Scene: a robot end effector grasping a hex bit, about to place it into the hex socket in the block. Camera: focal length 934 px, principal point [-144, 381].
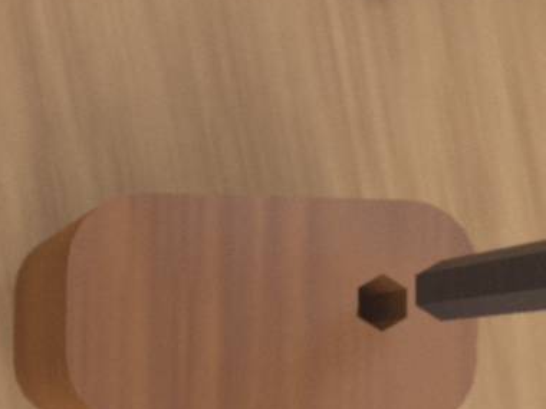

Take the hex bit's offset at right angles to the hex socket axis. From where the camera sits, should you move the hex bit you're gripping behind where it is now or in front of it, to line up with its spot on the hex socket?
In front
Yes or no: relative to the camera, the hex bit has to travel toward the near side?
Yes
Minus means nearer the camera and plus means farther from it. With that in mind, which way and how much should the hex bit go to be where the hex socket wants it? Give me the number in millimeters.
-2.1 mm
